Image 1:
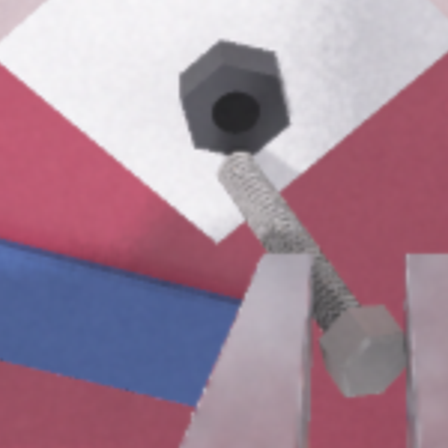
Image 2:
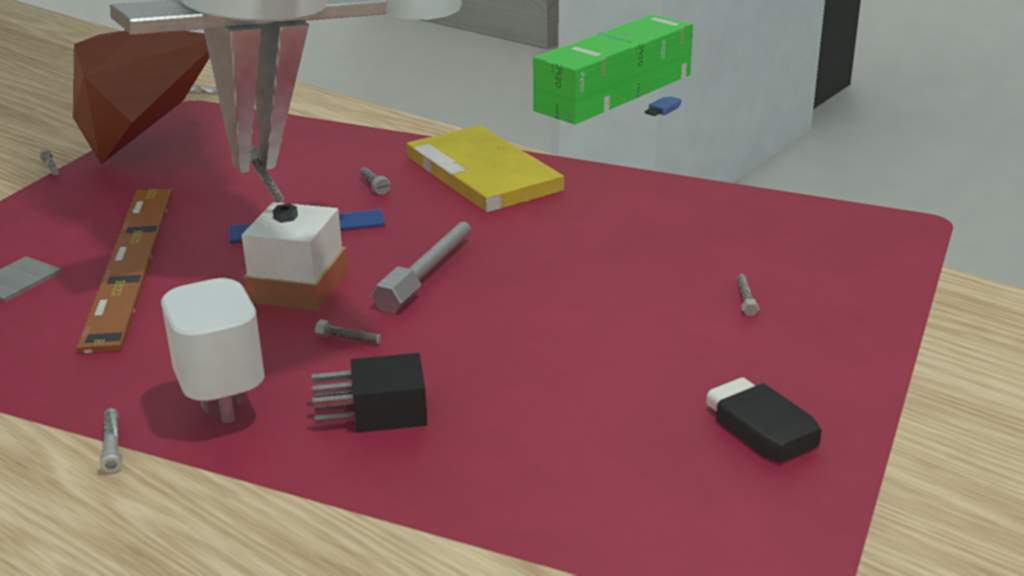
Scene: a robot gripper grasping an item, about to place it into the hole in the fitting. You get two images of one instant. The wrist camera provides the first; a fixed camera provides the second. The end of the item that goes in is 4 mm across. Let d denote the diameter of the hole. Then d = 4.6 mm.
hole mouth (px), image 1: (235, 112)
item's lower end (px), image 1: (234, 167)
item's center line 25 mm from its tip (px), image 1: (359, 343)
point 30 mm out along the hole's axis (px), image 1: (254, 318)
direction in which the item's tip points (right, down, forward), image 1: [-0.47, -0.41, 0.78]
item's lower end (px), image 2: (280, 200)
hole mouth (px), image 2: (284, 208)
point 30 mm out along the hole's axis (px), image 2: (277, 144)
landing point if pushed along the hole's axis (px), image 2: (280, 204)
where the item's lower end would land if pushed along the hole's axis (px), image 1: (234, 157)
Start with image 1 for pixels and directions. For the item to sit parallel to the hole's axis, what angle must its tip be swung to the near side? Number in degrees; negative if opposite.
-7
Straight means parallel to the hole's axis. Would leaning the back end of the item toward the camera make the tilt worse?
No
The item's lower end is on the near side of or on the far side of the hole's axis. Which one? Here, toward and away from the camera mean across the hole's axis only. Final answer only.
far side
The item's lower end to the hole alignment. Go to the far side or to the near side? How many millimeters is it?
near side, 4.9 mm
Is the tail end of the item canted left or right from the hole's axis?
right
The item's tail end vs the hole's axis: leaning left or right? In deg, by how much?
right, 21 degrees
